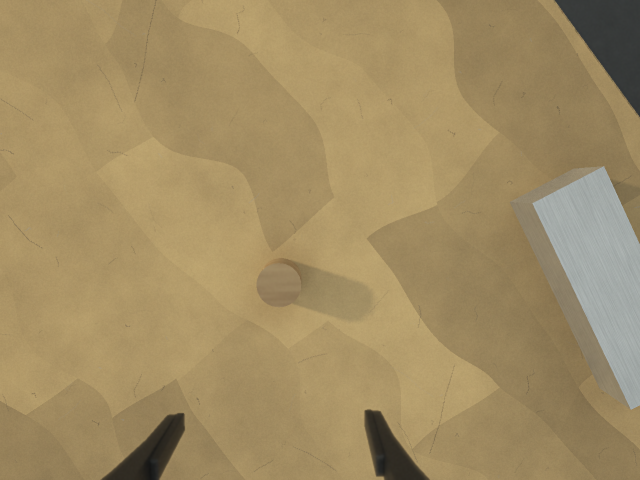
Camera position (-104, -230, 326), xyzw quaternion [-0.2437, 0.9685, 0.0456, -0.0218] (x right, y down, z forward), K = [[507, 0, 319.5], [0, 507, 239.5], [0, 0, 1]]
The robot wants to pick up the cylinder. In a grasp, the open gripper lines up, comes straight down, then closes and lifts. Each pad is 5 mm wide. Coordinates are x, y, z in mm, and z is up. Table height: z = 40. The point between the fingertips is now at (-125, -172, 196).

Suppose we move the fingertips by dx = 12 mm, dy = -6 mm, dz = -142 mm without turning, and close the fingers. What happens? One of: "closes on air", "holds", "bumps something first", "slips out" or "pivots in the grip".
holds

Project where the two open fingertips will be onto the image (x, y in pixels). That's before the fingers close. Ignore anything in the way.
(233, 283) and (321, 282)

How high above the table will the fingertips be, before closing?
14 mm

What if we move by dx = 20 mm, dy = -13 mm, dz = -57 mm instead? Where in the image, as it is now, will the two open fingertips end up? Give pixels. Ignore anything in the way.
(190, 298) and (318, 297)

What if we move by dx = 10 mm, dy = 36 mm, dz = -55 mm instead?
(155, 424) and (281, 422)

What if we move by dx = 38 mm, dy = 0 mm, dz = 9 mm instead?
(34, 368) and (232, 365)
